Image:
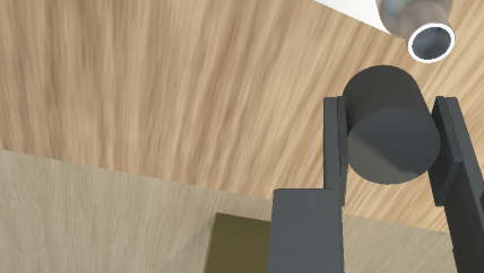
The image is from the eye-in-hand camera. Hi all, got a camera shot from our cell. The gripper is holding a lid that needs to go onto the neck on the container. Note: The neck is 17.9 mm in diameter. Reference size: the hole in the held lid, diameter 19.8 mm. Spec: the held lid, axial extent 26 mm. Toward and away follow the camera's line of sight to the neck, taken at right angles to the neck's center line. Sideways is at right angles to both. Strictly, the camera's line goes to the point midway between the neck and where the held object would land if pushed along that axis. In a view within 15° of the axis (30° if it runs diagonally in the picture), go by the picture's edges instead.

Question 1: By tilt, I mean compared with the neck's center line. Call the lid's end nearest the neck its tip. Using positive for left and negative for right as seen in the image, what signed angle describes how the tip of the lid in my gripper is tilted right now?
2°
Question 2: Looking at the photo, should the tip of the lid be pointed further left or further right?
It should be pointed further right.
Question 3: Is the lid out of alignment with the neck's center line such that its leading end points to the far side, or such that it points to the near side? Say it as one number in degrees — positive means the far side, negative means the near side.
11
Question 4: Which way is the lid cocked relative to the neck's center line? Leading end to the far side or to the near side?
far side
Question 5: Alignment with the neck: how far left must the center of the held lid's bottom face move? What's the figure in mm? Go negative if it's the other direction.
-22
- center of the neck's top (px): [431, 43]
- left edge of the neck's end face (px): [408, 51]
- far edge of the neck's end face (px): [436, 61]
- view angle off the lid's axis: 30°
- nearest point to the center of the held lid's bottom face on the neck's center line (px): [455, 99]
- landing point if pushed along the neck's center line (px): [368, 44]
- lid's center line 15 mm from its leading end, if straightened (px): [387, 133]
